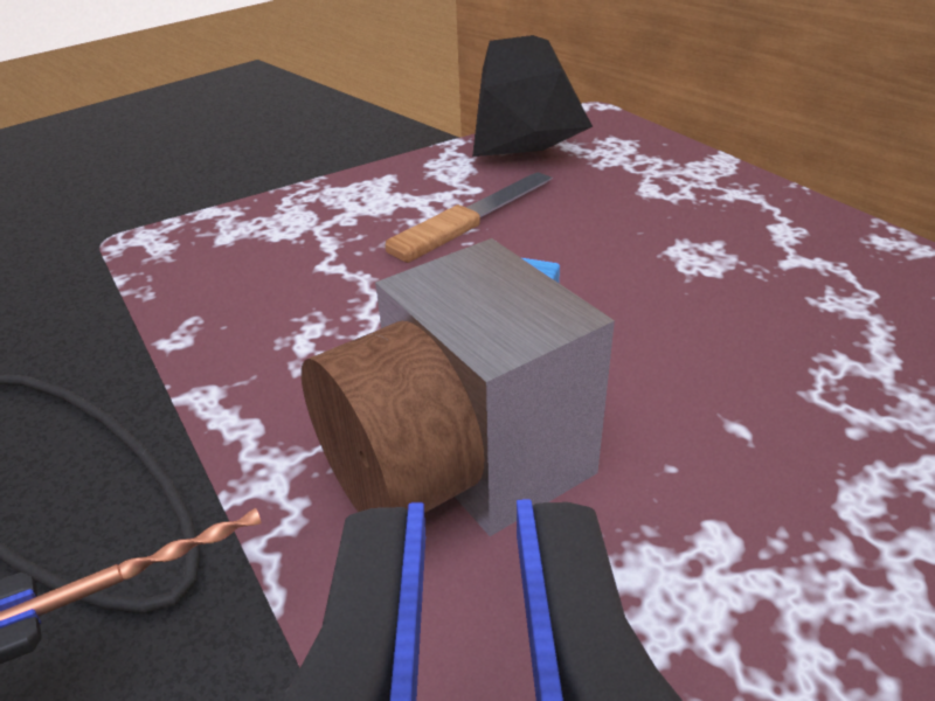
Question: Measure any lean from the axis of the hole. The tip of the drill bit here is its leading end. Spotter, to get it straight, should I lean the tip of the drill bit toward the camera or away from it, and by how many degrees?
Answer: Away from the camera, 3°

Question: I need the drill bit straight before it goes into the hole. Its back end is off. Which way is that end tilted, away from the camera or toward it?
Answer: Away from the camera.

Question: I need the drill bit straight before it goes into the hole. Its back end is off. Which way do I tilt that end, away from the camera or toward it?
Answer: Toward the camera.

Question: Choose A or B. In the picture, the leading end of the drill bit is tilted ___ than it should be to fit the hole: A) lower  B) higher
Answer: A

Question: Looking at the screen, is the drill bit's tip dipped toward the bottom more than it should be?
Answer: Yes

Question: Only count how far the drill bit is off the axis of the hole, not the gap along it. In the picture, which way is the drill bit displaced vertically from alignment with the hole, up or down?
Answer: Down

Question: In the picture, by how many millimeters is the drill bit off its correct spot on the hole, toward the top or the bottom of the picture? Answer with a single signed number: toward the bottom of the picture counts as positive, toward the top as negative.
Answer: +1 mm
